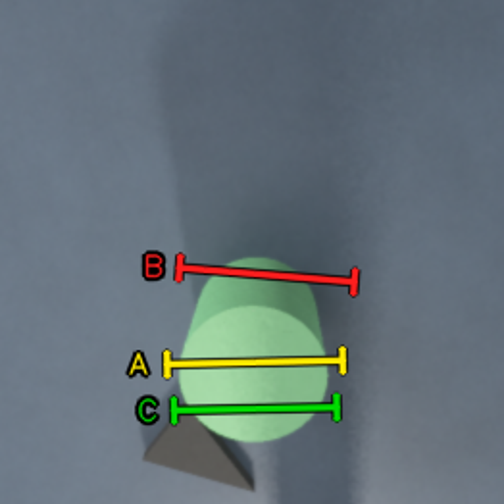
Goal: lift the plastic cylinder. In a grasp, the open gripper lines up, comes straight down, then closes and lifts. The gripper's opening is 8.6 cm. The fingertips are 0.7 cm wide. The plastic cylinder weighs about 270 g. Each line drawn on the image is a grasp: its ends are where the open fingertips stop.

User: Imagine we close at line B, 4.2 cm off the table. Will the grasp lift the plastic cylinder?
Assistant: No
